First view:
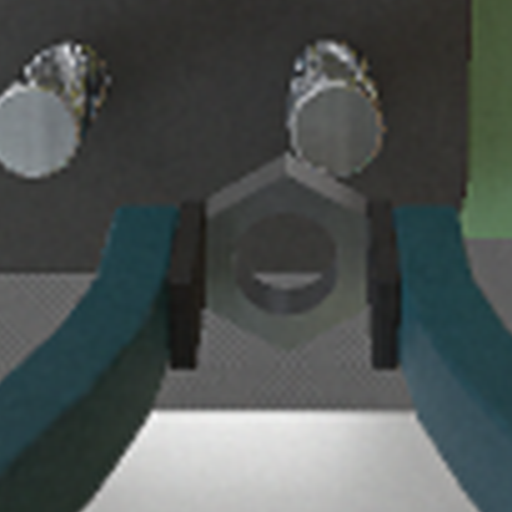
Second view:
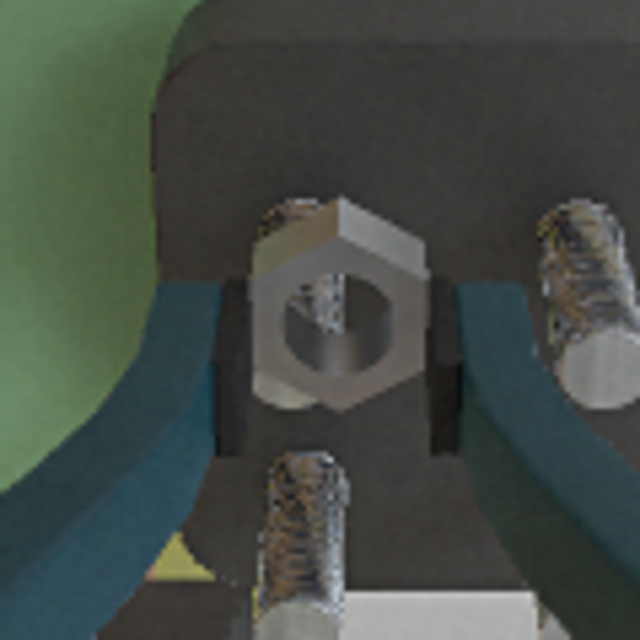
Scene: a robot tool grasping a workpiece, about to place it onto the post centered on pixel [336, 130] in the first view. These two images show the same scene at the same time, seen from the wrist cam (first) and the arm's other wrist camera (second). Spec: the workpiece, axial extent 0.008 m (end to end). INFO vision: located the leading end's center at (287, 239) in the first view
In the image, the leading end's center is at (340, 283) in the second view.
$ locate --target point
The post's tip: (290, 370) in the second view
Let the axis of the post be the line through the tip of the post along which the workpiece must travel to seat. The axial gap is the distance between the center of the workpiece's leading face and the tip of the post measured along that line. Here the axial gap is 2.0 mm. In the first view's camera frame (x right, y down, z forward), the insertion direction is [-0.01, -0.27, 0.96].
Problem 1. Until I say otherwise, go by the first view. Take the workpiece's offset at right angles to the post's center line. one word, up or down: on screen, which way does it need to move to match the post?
up
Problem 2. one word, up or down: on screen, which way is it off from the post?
down
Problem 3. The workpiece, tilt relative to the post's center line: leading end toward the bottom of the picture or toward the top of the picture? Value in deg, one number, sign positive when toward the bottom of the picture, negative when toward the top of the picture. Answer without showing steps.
-2
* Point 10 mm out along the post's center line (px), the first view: (339, 150)
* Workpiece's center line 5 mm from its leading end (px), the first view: (287, 254)
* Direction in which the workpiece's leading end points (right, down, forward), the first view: [0.00, -0.30, 0.95]
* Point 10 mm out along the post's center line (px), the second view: (285, 425)
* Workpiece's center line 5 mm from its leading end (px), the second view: (339, 307)
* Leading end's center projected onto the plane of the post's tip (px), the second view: (340, 273)
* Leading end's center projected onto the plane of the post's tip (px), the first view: (287, 234)
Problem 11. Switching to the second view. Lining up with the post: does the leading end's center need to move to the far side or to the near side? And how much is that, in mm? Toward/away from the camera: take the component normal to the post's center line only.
Far side, 11.4 mm
